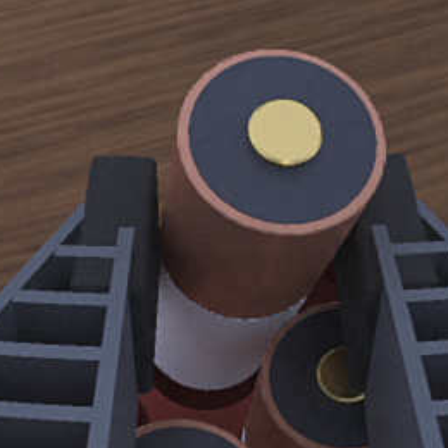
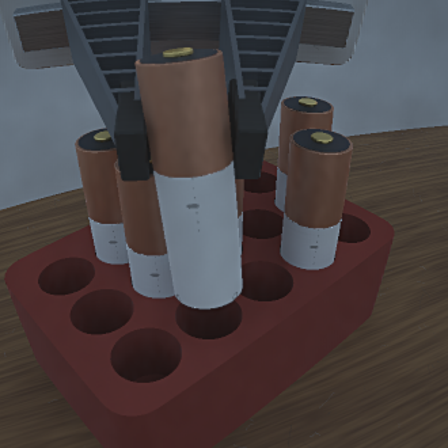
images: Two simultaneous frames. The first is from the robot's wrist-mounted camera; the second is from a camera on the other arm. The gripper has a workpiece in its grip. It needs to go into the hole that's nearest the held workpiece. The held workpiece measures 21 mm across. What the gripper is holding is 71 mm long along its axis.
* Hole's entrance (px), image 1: (205, 351)
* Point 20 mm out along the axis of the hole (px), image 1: (209, 310)
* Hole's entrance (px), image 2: (208, 314)
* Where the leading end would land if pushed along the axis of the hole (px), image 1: (205, 351)
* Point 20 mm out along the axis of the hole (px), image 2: (208, 266)
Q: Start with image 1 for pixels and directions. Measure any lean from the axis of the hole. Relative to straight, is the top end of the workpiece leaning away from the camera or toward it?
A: It leans 5 degrees toward the camera.
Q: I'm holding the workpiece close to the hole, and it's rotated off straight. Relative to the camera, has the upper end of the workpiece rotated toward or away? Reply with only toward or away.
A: toward
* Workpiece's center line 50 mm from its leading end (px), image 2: (188, 131)
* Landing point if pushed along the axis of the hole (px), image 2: (208, 314)
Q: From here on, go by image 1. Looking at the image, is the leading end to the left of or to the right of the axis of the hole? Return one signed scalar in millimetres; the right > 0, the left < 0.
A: 0
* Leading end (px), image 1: (207, 329)
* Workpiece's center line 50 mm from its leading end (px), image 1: (253, 214)
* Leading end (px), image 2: (208, 288)
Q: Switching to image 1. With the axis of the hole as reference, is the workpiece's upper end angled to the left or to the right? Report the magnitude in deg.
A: Right, 5°
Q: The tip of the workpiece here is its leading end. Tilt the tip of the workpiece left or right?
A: Right
